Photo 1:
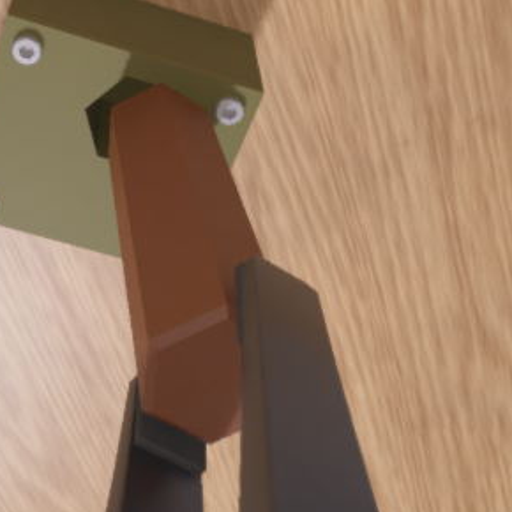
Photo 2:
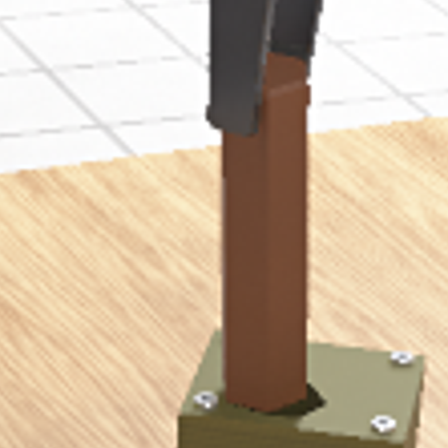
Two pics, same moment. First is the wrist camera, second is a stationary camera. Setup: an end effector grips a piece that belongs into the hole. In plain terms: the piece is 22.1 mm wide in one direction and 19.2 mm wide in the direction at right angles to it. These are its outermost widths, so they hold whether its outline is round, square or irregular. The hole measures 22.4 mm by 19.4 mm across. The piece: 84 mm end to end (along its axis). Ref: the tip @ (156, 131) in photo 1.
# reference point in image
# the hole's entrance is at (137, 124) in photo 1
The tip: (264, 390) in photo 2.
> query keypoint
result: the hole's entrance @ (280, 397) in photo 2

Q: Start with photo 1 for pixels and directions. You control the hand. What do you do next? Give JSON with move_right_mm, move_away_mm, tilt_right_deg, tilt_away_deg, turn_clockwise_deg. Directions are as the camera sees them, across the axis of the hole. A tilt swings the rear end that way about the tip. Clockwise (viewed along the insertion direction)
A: {"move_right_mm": -3.9, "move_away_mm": -0.9, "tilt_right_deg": -5, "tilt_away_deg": 7, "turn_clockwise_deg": -16}
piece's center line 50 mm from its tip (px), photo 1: (187, 252)
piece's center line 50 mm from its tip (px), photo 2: (264, 206)
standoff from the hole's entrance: 1 mm
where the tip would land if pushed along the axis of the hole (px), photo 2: (263, 395)
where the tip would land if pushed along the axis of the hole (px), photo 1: (156, 128)
